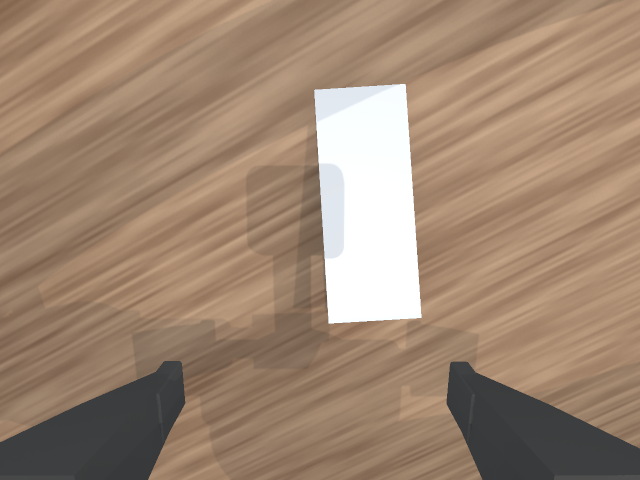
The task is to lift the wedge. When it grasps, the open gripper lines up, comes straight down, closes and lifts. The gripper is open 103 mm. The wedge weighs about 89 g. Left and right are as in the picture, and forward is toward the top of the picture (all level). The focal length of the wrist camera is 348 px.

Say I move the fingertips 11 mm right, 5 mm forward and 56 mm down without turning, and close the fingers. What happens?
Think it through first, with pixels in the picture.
Open fingertips: [243, 311] and [431, 312]
Their height above the table: 22 mm
Way in: clear.
The fingers overlap it by 9 mm from their tips.
Width at the pads: 48 mm
Once gripped, the pads press on it head-on.
Weight: about 89 g
Center of mass: [366, 231], 41 mm horizontally from the middle of where it's gripped
The pads can hold that.
Answer: It's held firmly, and lifts cleanly.

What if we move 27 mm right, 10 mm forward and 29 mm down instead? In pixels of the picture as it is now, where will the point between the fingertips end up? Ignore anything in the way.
[374, 325]

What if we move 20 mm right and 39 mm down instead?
[355, 334]

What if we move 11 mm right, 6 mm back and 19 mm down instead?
[341, 368]
